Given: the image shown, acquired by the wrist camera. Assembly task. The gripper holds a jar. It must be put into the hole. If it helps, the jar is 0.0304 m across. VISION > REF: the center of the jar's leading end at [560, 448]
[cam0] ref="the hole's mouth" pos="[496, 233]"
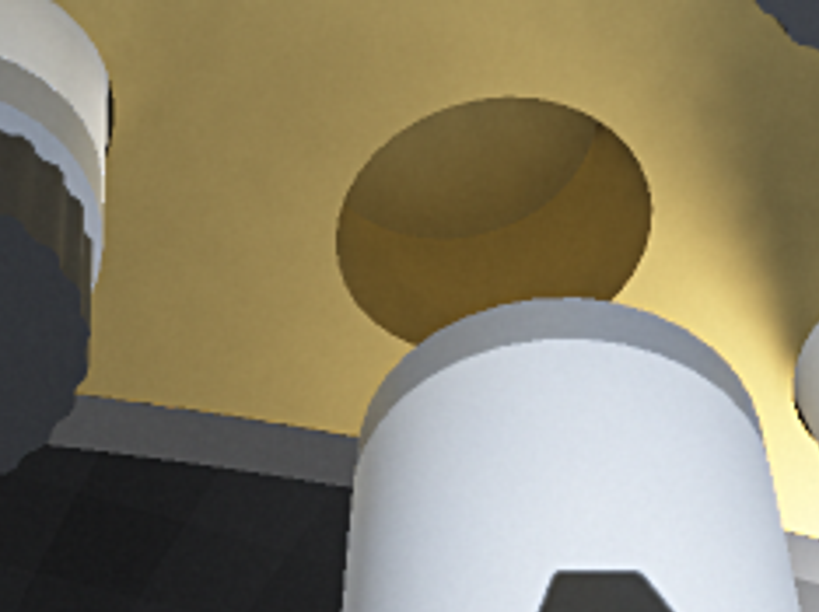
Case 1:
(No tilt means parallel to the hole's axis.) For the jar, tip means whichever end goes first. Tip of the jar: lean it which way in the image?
Left
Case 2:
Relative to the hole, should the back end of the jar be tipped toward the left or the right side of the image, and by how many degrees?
Toward the right side, 9 degrees
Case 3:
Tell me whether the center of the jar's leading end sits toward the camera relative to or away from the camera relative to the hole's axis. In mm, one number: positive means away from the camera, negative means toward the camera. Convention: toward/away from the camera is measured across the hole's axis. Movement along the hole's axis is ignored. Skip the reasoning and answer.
-7.9
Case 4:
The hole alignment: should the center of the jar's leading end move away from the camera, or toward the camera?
Away
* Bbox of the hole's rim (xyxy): [336, 97, 651, 354]
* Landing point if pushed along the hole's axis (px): [466, 174]
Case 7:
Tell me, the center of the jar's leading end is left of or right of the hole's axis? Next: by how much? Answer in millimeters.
0.8 mm left
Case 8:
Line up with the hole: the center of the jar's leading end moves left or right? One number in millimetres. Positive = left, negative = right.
-0.8
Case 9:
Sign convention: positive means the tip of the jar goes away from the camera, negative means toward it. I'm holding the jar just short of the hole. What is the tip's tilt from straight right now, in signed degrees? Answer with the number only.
5
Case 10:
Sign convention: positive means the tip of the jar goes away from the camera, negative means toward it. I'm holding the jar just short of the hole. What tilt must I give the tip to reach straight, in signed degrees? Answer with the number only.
-5
